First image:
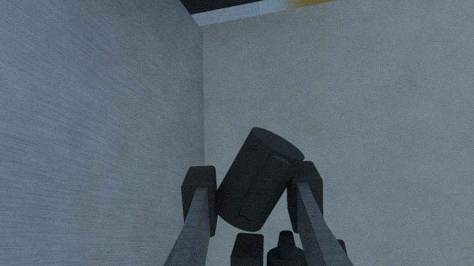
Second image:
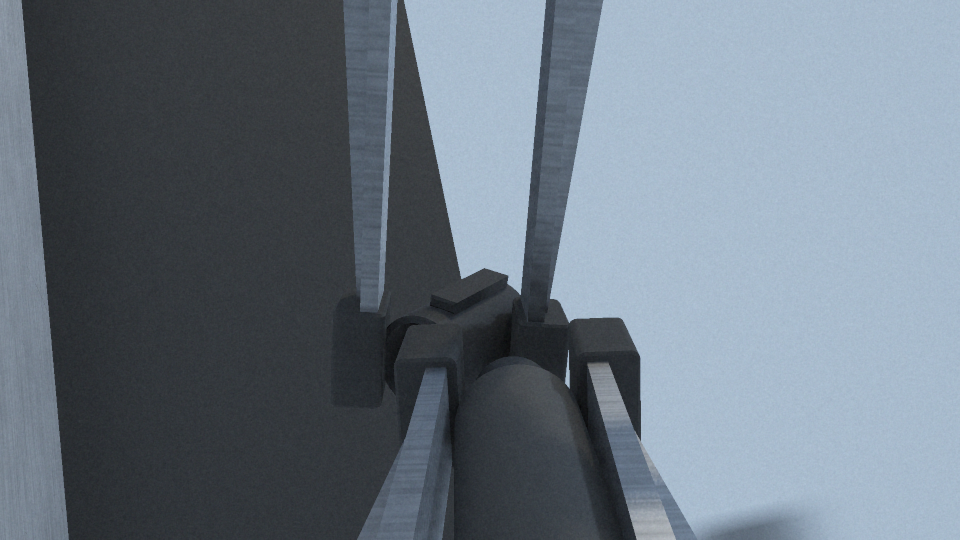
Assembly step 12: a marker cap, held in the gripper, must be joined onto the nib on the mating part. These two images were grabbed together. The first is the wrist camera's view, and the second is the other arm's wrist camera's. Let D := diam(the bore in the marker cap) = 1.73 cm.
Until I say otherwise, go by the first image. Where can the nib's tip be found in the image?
[286, 233]
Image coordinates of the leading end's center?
[236, 213]
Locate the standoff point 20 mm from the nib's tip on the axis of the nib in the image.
[284, 179]
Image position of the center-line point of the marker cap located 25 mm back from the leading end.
[271, 154]
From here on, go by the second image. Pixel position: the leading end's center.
[419, 365]
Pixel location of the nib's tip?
[509, 377]
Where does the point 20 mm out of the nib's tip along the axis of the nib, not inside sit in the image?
[503, 343]
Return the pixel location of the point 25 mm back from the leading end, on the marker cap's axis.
[481, 327]
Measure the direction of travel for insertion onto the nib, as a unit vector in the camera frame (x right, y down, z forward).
[0.03, 0.23, -0.97]
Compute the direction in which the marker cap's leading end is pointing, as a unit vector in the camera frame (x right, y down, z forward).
[-0.49, 0.24, -0.84]
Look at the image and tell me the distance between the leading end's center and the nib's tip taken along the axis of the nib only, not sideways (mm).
7 mm
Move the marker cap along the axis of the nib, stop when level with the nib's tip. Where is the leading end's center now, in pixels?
[417, 378]
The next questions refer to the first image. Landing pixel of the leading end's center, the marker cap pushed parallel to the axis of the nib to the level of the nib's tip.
[237, 233]
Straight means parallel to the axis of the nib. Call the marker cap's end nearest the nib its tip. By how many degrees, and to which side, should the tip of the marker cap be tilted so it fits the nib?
31° to the right
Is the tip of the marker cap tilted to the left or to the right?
The tip is tilted to the left.
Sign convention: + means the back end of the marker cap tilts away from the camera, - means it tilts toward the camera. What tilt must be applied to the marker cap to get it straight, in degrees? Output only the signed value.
+4
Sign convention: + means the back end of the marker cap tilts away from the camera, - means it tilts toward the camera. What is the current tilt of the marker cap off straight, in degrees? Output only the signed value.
-4
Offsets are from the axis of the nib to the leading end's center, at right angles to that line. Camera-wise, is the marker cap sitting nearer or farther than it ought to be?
farther
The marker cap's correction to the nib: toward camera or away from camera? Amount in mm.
Toward camera, 1 mm.
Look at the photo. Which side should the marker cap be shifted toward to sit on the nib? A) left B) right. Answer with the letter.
B
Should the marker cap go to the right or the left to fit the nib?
It should go to the right.
